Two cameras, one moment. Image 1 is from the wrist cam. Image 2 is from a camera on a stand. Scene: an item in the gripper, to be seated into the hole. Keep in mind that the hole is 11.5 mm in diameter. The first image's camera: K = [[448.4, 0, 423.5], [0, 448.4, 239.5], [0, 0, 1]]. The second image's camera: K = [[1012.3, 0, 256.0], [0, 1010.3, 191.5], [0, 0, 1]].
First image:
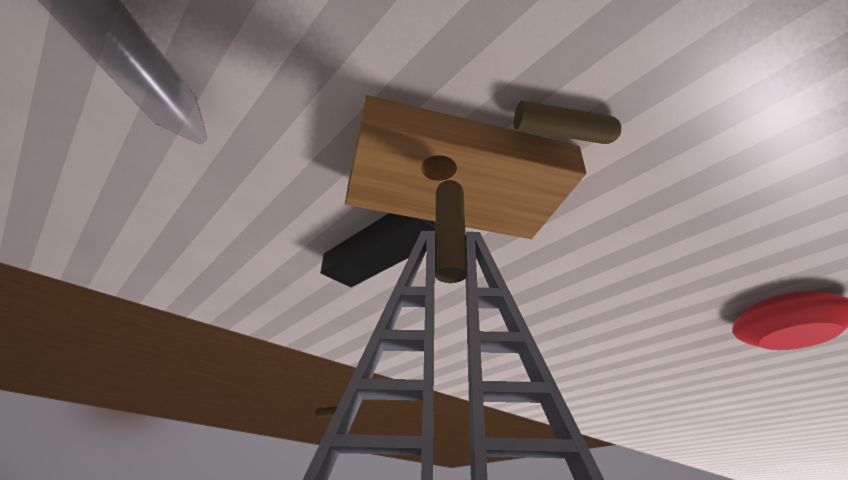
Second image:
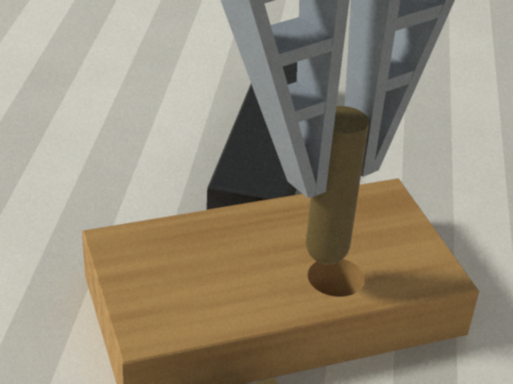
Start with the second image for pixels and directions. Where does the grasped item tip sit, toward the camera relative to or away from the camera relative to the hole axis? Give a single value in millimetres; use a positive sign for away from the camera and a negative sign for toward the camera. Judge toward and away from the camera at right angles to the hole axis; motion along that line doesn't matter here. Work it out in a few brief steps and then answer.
The second image: tip at [325, 258], hole at [336, 276]
The first image: tip at [449, 183], hole at [438, 168]
Let g be the gap along the axis, d the offset away from the second image's camera, and s the offset to the right in the second image
s ≈ -2.5 mm
In the second image it looks 3.2 mm out along the axis: 0.74 g + 0.67 d + 0.01 s = 3.2
In the first image it looks 3.4 mm across the axis (right is positive): -0.69 d - 0.72 s = 3.4
Solving: g = 6.5 mm, d = -2.3 mm
Answer: -2.3
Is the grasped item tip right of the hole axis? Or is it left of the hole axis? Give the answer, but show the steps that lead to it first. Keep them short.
Tip at [325, 258], hole at [336, 276]
Gap along the axis ≈ 6.4 mm
Pushed straight in, it lands at [322, 282]
Its miss has a component of 12.4 px left
Scale that way ≈ 5.05 px/mm
Offset = 12.4 / 5.05 = 2.5 mm
Answer: left
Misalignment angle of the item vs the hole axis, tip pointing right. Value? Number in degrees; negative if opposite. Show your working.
Tip at [325, 258]
30 mm back along its center line: [342, 131]
If it were straight, that would be at [342, 131]
The difference has a component of 0.0 px right
At about 5.71 px/mm, that's 0.0 / 5.71 = 0.0 mm
Its rear end leans asin(0.0 / 30) = 0° that way
Answer: 0
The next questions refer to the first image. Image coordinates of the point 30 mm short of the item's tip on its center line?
[450, 267]
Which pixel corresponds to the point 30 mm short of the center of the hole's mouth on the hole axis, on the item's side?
[438, 247]
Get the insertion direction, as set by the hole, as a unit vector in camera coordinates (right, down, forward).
[0.02, -0.82, 0.57]
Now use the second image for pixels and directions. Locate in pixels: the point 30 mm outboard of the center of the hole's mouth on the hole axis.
[353, 155]
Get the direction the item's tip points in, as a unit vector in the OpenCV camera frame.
[-0.06, 0.79, 0.62]
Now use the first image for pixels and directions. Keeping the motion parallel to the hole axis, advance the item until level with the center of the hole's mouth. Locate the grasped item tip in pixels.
[449, 168]
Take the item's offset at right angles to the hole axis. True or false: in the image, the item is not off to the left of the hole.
True
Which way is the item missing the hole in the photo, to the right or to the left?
It's missing it to the right.
